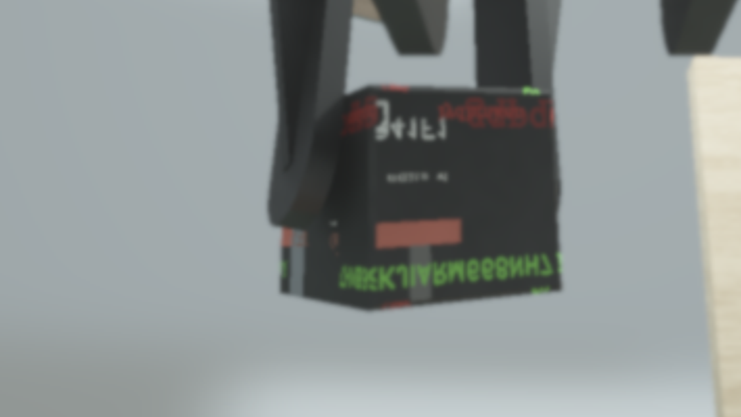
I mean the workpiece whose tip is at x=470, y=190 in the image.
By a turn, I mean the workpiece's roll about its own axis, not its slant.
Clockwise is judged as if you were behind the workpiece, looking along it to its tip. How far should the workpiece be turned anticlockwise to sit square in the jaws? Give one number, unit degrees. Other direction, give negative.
12

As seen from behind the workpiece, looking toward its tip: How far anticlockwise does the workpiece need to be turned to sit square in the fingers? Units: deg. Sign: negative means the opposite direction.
12

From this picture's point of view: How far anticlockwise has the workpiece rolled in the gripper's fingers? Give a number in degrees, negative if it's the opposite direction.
12

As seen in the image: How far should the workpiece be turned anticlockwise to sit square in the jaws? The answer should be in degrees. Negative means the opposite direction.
-12
